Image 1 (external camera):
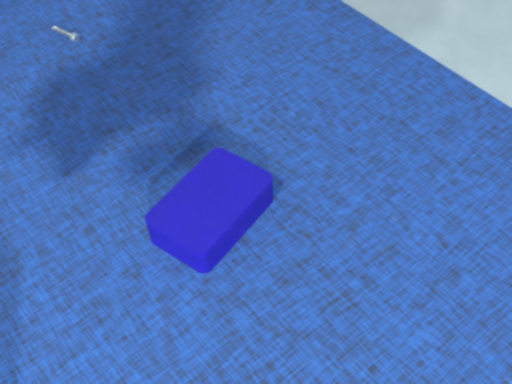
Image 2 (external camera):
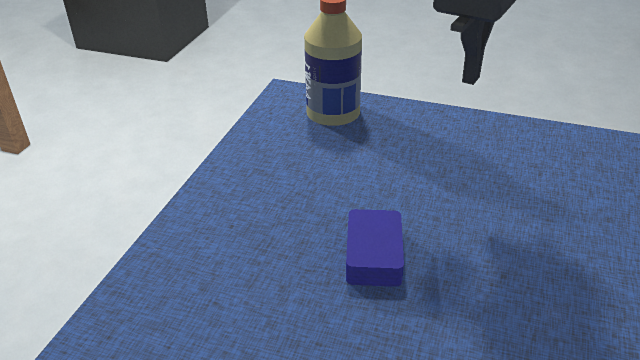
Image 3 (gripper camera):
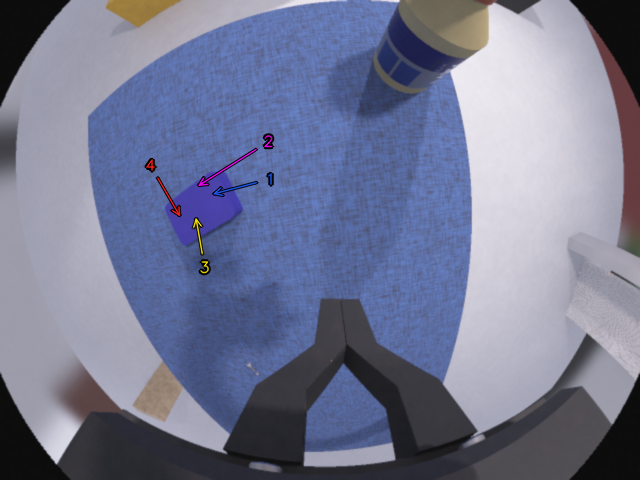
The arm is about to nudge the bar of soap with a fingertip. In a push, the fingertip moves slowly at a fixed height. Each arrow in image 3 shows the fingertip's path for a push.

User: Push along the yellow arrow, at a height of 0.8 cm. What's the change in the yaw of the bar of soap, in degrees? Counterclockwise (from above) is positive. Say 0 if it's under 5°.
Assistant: -27
